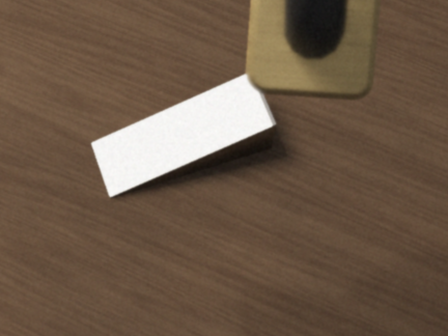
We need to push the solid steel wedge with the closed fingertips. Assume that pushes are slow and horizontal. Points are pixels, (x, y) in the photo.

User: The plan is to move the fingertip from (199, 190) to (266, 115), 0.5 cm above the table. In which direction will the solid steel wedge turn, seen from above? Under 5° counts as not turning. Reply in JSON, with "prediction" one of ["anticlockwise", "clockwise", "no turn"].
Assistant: {"prediction": "anticlockwise"}
